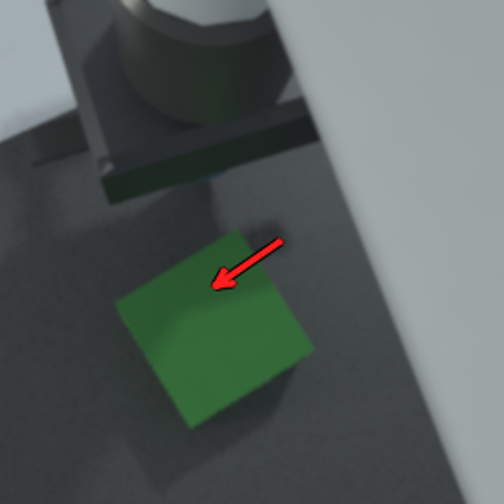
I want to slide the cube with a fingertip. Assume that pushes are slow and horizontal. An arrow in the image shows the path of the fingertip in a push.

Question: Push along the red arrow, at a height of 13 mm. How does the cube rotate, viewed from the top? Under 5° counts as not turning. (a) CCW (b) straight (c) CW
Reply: a

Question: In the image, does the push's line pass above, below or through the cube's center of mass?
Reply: Above it

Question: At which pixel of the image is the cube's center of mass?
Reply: [212, 334]

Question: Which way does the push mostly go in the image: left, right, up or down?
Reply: left

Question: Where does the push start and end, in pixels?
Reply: From [279, 241] to [216, 285]
